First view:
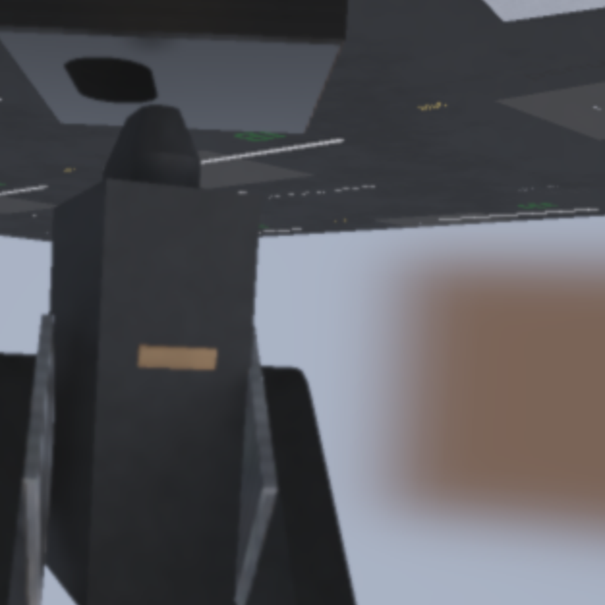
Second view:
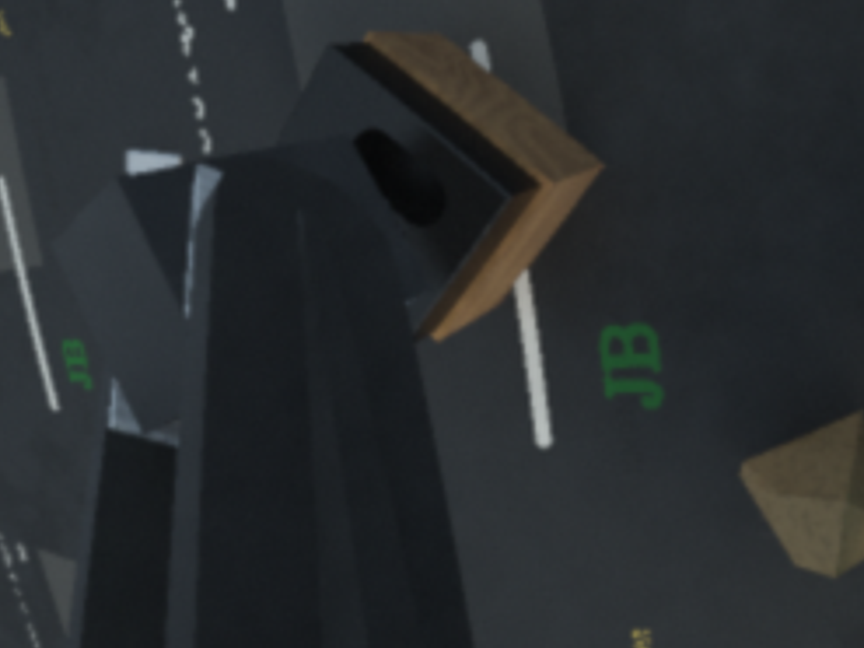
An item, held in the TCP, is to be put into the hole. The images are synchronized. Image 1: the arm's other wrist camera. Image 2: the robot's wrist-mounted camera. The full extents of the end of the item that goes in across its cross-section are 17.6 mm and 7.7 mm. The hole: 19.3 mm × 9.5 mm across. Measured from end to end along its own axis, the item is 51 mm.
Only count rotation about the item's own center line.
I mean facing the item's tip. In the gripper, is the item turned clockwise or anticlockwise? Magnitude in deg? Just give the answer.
14° anticlockwise
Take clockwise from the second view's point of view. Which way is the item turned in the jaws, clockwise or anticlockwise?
Clockwise
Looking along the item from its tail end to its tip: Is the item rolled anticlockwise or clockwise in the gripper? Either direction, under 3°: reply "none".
Clockwise
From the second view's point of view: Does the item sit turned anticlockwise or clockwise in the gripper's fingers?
Clockwise
